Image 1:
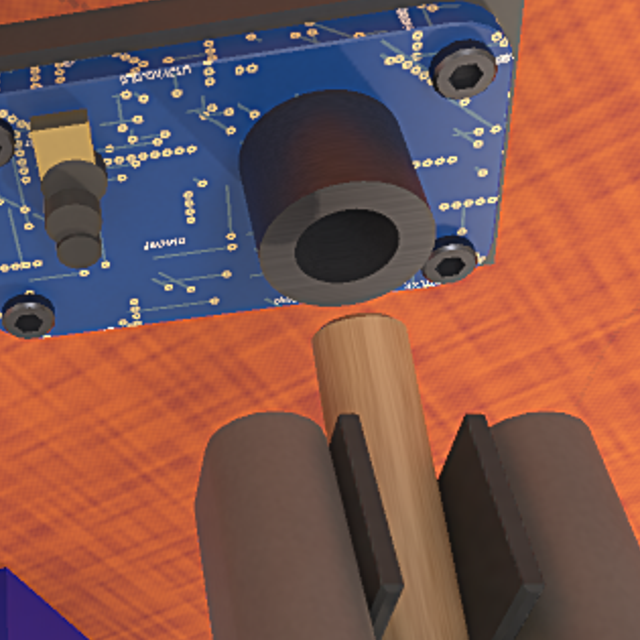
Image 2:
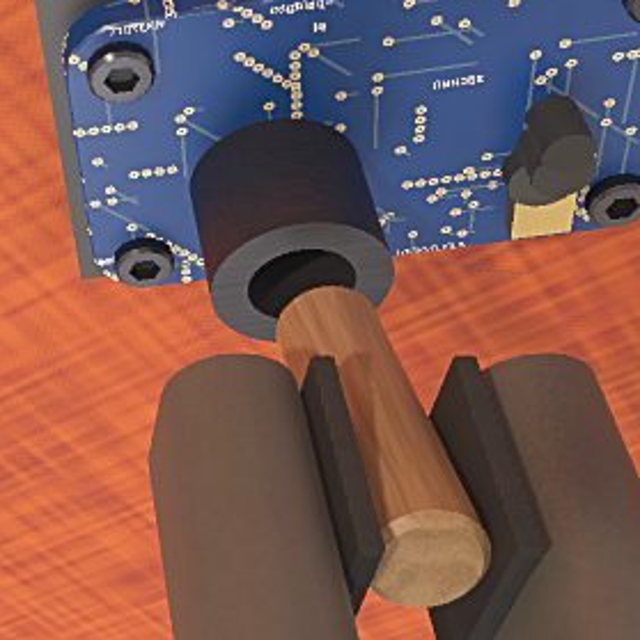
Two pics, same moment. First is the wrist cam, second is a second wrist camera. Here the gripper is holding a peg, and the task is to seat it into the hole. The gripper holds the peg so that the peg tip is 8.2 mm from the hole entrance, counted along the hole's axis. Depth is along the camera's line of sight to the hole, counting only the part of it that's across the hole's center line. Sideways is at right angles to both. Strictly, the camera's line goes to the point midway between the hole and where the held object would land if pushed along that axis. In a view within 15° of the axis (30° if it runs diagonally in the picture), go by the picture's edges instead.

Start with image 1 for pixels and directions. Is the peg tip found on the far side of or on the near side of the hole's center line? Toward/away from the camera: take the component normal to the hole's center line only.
Far side
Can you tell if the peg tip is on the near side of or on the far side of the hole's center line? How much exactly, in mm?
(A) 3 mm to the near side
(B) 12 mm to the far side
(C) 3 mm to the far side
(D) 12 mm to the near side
C
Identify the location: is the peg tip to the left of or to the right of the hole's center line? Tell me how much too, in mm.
1 mm left
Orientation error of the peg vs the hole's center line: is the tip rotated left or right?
Right
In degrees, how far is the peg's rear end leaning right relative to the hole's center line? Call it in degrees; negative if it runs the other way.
-5
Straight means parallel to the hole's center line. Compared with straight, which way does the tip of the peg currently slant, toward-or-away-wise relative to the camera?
Toward the camera
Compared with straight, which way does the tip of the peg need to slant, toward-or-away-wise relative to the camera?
Away from the camera
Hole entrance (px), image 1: (346, 247)
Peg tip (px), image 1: (357, 329)
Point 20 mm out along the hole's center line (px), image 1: (391, 397)
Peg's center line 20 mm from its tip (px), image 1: (392, 523)
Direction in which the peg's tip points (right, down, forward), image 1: [-0.03, -0.88, 0.47]
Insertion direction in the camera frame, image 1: [-0.01, -0.70, 0.72]
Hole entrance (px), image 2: (301, 285)
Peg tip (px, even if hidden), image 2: (324, 324)
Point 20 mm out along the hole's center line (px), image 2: (345, 452)
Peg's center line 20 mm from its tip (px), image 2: (382, 457)
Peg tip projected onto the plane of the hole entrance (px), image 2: (307, 260)
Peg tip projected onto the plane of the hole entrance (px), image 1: (341, 272)
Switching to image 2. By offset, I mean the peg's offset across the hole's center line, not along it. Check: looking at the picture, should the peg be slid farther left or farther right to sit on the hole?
Farther left
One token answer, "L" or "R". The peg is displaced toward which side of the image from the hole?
R
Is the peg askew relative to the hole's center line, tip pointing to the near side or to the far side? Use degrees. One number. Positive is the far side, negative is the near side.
17
